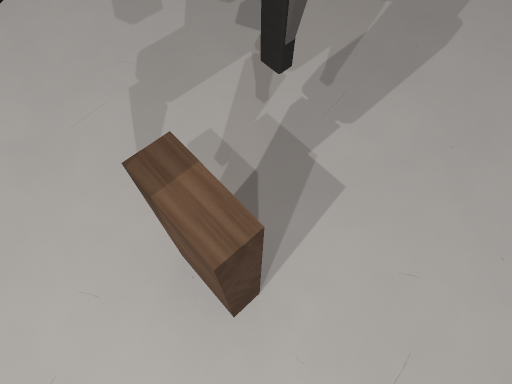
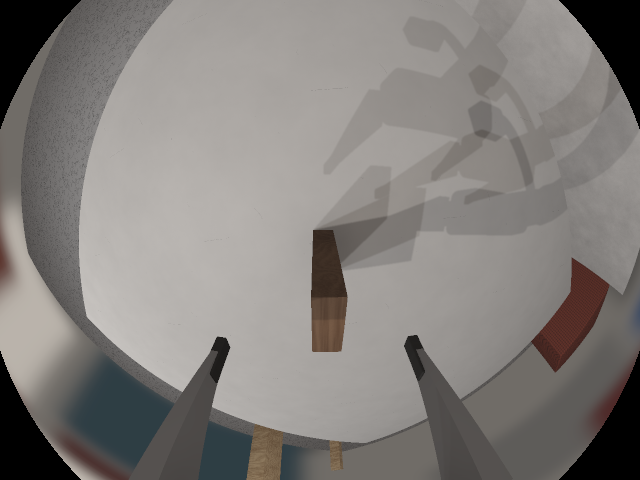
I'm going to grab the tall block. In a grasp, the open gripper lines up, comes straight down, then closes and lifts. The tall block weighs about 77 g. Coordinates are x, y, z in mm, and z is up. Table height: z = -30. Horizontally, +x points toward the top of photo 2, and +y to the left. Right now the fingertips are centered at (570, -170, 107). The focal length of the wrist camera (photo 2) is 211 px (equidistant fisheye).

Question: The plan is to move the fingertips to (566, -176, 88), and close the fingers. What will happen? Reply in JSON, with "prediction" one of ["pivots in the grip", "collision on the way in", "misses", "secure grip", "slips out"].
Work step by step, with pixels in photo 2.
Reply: Open fingertips: (248, 326) and (404, 322)
Their height above the table: 118 mm
Way in: clear.
Between the pads: nothing. They close 3 mm short of it.
Answer: {"prediction": "misses"}
